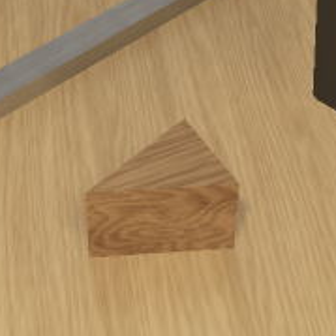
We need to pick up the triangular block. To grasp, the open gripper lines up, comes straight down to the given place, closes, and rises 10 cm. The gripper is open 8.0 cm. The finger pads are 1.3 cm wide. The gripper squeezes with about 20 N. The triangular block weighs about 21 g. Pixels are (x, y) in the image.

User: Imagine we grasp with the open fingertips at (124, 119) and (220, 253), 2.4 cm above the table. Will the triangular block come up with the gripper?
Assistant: Yes
